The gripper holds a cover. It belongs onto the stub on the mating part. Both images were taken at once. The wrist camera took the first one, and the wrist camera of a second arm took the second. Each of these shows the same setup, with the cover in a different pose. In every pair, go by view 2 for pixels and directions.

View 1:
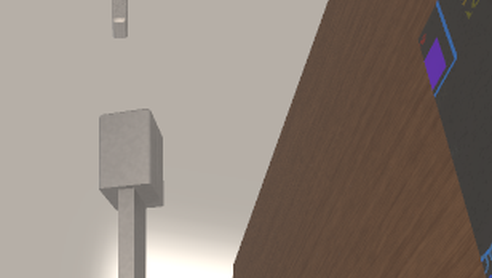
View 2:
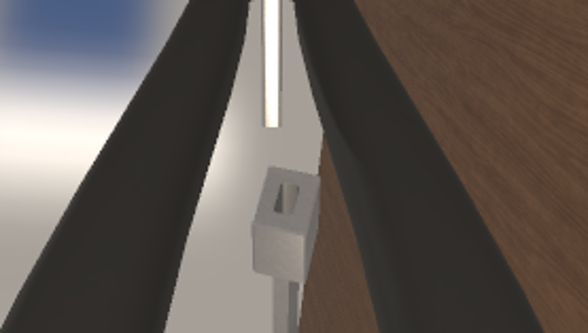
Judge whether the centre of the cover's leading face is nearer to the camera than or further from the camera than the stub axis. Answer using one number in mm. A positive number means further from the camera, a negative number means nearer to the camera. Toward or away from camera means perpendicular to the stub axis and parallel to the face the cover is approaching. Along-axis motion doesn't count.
0.2

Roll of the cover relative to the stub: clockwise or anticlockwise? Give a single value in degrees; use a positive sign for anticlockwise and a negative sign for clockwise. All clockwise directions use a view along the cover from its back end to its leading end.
13
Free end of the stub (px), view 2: (272, 116)

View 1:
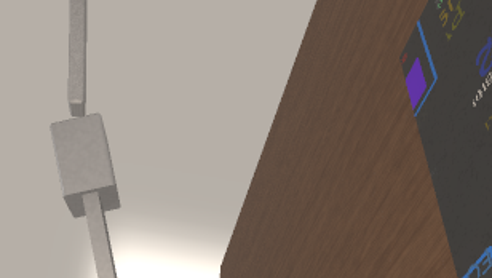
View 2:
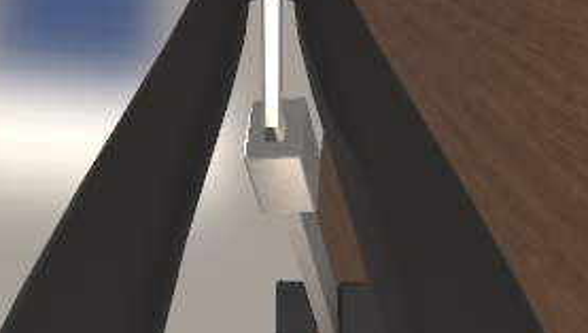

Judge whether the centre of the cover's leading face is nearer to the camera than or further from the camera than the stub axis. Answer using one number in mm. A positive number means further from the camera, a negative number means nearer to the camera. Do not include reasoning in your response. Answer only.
1.4

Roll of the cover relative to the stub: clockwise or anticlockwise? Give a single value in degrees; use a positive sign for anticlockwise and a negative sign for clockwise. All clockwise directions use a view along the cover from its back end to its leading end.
4
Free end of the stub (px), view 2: (272, 116)

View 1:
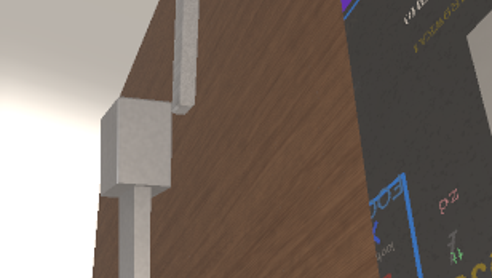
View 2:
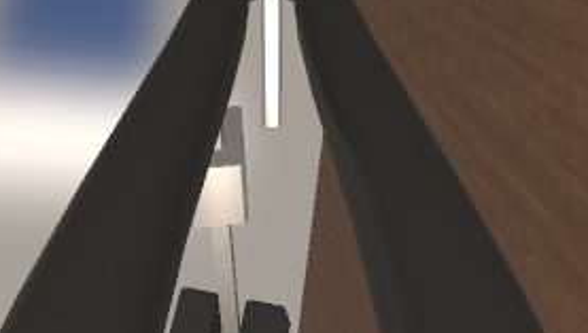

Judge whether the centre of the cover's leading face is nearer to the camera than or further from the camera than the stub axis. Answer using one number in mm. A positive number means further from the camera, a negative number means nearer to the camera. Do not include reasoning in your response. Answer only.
-1.8

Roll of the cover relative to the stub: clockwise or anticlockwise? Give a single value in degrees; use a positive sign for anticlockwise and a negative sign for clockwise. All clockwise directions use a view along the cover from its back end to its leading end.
-5
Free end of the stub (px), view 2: (272, 116)

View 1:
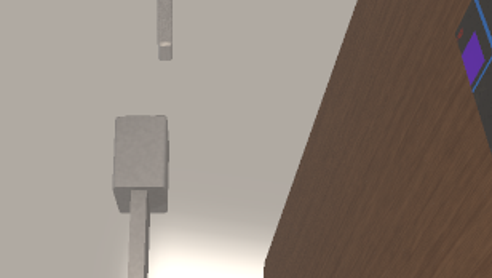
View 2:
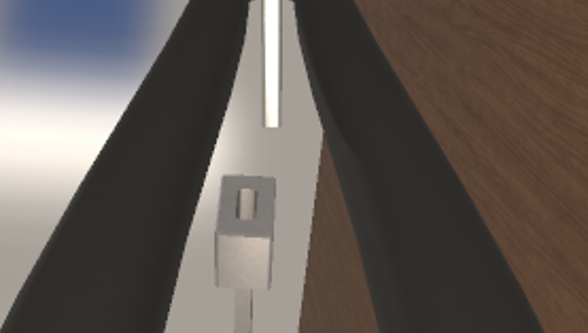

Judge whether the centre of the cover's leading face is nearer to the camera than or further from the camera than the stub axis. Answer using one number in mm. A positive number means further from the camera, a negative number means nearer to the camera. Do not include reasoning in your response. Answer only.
-2.2

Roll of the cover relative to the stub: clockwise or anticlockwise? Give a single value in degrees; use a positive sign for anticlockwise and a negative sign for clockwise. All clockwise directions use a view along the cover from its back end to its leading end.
1
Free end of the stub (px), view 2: (272, 116)

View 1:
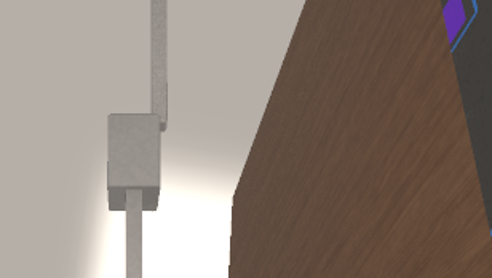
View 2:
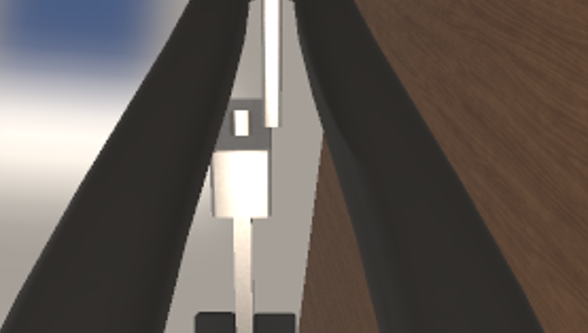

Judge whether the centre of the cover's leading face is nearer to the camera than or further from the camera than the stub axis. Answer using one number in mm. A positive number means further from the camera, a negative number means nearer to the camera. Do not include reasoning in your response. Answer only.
-0.5

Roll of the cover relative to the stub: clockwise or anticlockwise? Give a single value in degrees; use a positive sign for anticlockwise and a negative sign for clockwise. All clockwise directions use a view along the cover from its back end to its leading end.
-2
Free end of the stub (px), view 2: (272, 116)
